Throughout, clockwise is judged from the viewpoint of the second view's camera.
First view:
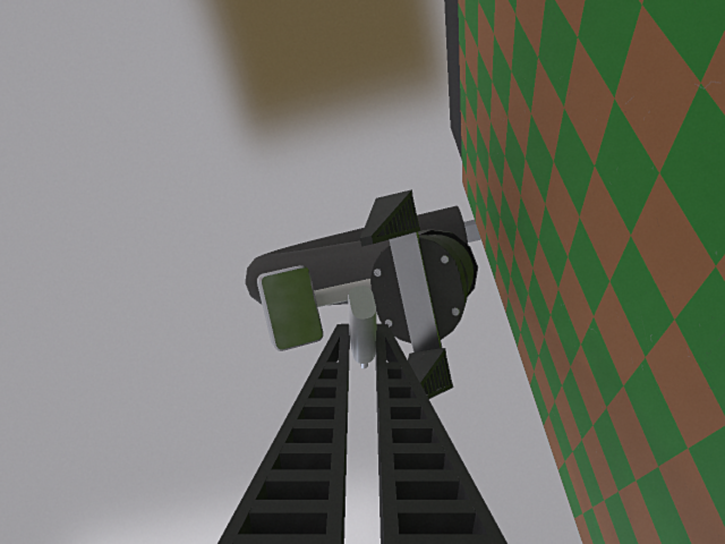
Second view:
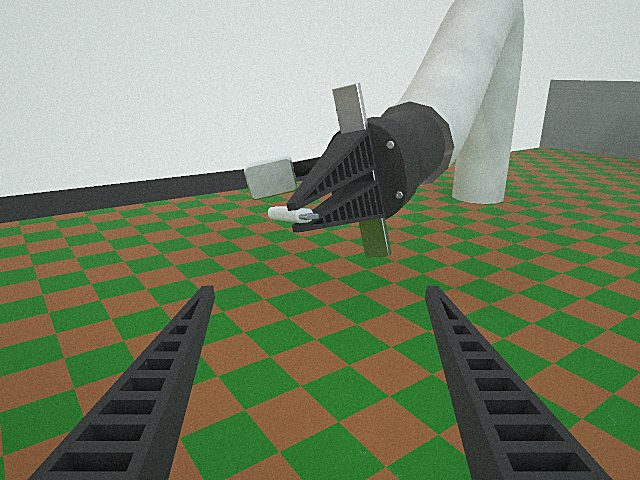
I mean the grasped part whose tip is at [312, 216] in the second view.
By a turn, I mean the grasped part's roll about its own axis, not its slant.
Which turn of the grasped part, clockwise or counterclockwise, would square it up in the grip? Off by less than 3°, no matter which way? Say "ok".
Counterclockwise

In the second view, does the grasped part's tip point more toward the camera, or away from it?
Toward
